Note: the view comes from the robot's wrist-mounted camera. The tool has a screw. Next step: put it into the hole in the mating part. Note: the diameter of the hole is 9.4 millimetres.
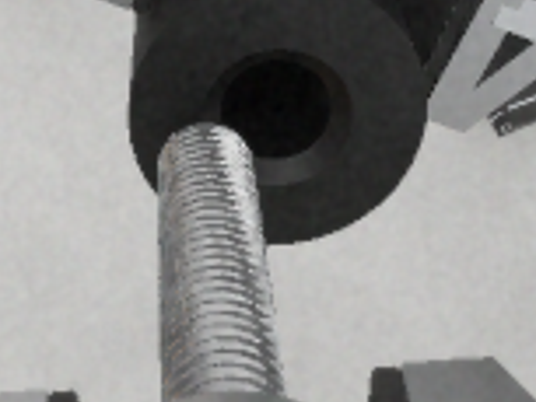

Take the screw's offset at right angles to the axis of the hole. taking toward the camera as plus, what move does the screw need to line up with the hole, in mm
+2.0 mm
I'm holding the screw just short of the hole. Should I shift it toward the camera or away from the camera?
I should shift it toward the camera.
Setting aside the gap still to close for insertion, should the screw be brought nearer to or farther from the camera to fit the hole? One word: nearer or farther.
nearer
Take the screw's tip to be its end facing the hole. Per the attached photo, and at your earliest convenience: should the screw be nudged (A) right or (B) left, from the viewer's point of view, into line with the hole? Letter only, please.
A
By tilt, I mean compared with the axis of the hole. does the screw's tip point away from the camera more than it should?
yes
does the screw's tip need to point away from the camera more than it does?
no
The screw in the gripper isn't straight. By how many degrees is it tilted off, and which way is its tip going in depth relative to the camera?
3.1°, tip away from the camera
